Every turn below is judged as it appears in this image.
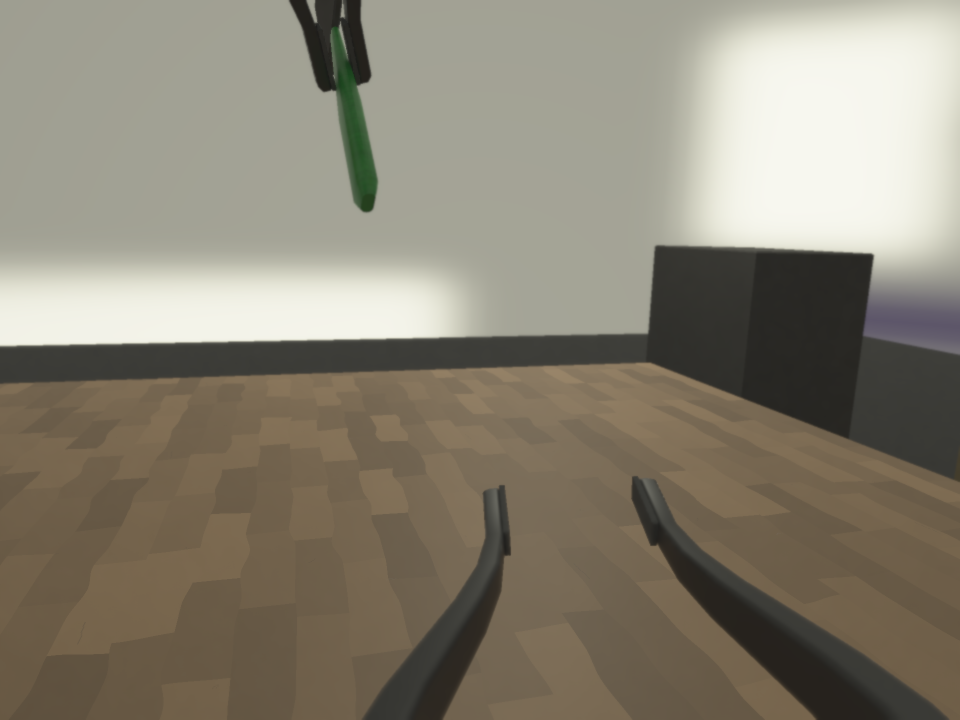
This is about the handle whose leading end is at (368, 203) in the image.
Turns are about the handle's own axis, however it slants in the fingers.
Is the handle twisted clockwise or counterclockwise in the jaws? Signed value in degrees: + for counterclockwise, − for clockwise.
-16.0
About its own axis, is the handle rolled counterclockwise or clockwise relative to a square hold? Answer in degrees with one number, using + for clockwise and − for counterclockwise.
16.0
